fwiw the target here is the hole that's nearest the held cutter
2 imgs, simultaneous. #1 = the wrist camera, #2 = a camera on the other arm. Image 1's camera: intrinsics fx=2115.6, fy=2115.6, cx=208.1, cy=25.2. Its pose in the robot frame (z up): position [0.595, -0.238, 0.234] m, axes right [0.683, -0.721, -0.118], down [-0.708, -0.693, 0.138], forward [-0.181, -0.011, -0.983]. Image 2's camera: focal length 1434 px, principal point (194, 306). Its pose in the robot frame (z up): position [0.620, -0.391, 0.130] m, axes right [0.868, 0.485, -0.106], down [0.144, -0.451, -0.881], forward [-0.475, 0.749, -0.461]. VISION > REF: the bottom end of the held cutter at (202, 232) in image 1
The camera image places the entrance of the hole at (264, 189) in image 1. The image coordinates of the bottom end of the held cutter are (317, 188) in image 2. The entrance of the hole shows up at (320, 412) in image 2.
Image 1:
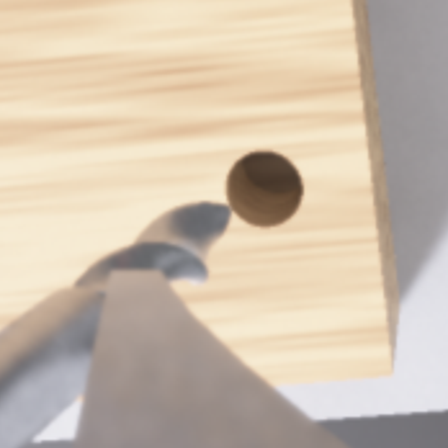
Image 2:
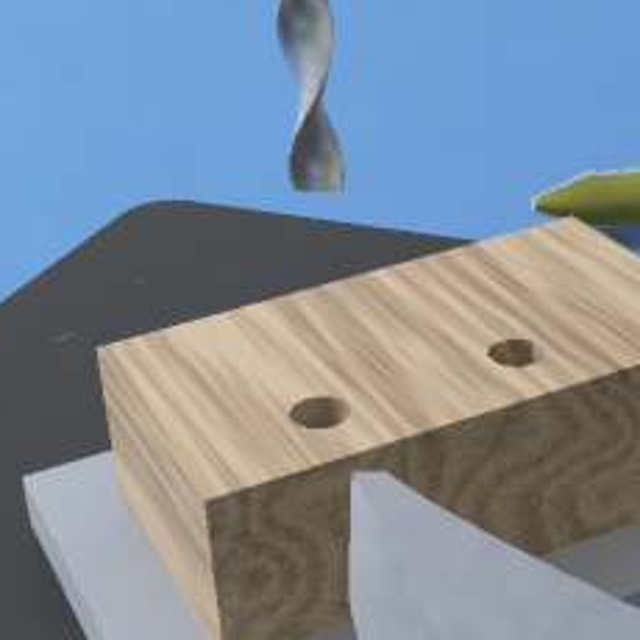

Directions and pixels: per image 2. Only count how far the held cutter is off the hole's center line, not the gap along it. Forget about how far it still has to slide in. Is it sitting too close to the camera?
No
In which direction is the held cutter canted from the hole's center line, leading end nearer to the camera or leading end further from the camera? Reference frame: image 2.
nearer
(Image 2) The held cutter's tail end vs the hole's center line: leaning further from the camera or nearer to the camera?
further
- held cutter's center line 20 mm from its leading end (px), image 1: (136, 285)
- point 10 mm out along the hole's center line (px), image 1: (254, 212)
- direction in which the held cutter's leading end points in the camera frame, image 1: [0.24, -0.10, 0.96]
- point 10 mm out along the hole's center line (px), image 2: (314, 342)
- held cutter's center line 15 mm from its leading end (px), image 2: (307, 62)
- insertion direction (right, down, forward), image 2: [0.11, 0.88, 0.46]
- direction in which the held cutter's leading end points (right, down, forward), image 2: [0.11, 0.93, 0.34]
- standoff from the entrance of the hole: 28.9 mm
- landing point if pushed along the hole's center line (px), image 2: (333, 398)
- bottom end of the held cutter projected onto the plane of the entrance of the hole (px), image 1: (238, 162)
